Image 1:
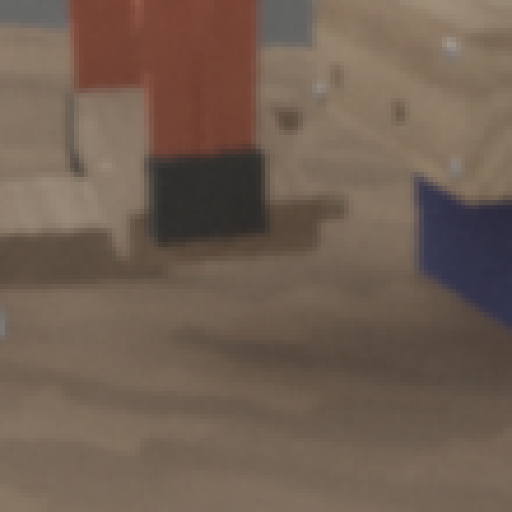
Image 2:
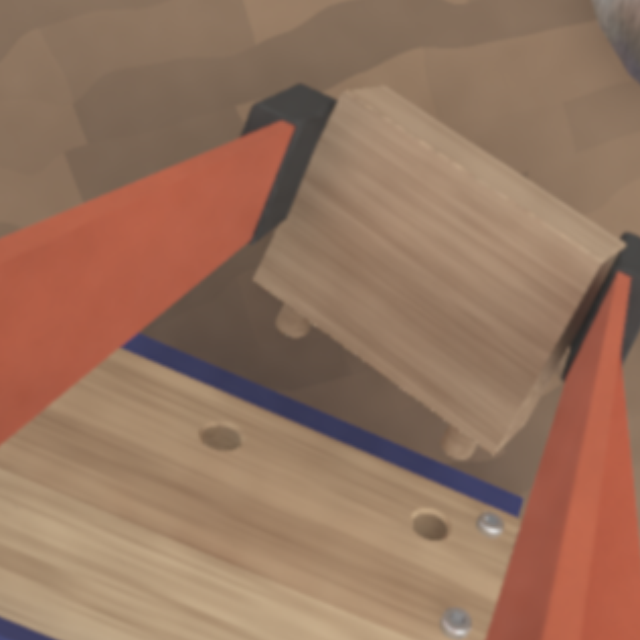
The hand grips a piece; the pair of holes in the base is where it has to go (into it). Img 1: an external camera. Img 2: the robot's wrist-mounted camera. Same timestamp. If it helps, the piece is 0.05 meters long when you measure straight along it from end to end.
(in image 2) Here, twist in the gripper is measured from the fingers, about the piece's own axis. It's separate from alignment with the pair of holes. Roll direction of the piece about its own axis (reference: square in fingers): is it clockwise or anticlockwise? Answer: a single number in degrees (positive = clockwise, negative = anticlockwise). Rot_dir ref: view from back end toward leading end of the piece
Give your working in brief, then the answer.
Across its leading end, its midline runs from (278, 319) to (468, 459)
Square in the fingers, that would run from (259, 332) to (480, 441)
So it's rolled about 16° clockwise
So: 16
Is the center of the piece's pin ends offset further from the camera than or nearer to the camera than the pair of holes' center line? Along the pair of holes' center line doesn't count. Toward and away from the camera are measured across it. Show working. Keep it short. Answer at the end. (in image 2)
Image 2: leading end at (371, 387), pair of holes at (327, 480)
Image 1: leading end at (320, 159), pair of holes at (367, 96)
Let g be the gap along the axis, d the offset away from image 2's camera, and s the offset to the right in image 2
s ≈ 0.5 mm
In image 2 it looks 17.3 mm out along the axis: 0.78 g + 0.63 d = 17.3
In image 1 it looks 12.9 mm across the axis (down is positive): 1.0 d - 0.1 s = 12.9
Solving: g = 11.7 mm, d = 13.0 mm
So: further
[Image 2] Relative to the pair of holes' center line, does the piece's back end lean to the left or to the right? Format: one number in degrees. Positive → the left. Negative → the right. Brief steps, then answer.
Leading end at (371, 387)
30 mm back along its center line: (438, 258)
If it were straight, that would be at (429, 253)
The difference has a component of 9.8 px to the right
At about 5.51 px/mm, that's 9.8 / 5.51 = 1.8 mm
Its back end leans asin(1.8 / 30) = 3° that way, so its leading end points to the left
So: -3
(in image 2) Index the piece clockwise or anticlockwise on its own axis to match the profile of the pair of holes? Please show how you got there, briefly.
Across its leading end, its midline runs from (278, 319) to (468, 459)
Matched to the pair of holes, that would run from (259, 332) to (480, 441)
So it's rolled about 16° clockwise
So: anticlockwise
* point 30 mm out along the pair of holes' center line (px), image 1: (238, 108)
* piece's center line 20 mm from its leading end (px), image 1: (232, 166)
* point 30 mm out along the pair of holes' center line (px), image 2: (388, 341)
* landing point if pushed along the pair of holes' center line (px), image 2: (349, 437)
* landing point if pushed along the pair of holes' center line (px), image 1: (370, 154)
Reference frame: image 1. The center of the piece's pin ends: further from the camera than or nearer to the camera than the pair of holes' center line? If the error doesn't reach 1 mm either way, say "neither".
further
